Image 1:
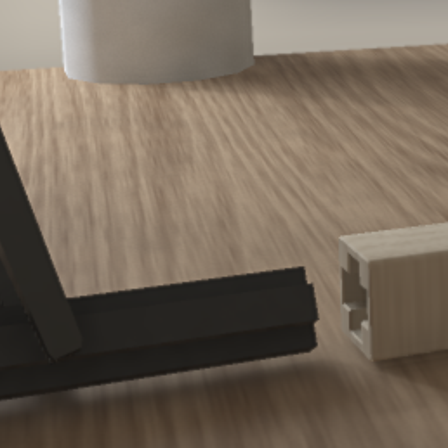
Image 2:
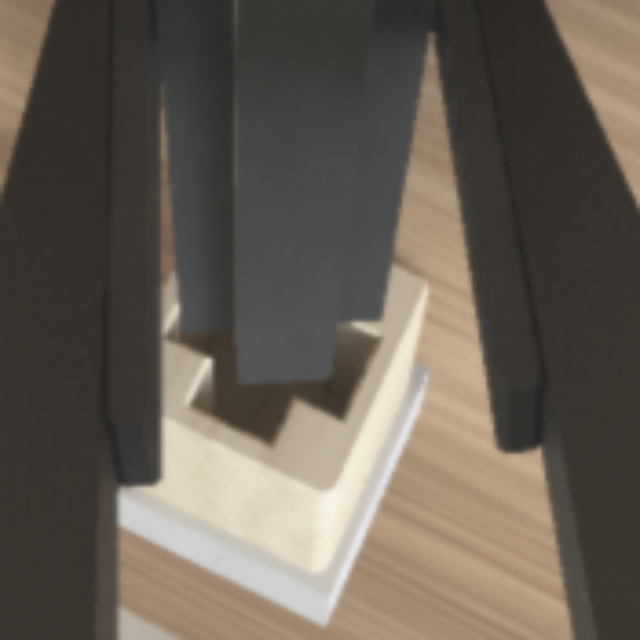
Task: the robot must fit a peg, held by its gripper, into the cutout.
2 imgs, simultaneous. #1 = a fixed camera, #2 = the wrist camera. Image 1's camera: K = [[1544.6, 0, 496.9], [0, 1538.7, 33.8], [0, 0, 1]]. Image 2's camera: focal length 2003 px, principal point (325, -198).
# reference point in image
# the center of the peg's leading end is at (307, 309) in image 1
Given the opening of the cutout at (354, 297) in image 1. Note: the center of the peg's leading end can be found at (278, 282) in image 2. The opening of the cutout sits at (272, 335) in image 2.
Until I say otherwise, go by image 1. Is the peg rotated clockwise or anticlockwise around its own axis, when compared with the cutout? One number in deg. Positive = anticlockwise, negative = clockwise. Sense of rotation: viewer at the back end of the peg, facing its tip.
29

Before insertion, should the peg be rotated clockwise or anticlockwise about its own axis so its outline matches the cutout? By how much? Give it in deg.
29° clockwise

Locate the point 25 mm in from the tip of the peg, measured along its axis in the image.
(182, 327)

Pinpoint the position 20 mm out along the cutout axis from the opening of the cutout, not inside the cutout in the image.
(257, 311)

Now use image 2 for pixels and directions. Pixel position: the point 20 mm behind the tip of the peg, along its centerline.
(283, 183)

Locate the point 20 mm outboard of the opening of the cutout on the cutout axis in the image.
(275, 246)

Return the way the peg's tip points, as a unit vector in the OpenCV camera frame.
[-0.03, 0.56, 0.83]

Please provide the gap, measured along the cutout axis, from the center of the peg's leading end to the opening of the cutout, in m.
0.010

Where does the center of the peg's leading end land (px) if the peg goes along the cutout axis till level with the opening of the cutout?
(277, 325)

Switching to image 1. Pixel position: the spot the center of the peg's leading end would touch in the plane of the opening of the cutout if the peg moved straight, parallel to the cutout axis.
(354, 302)
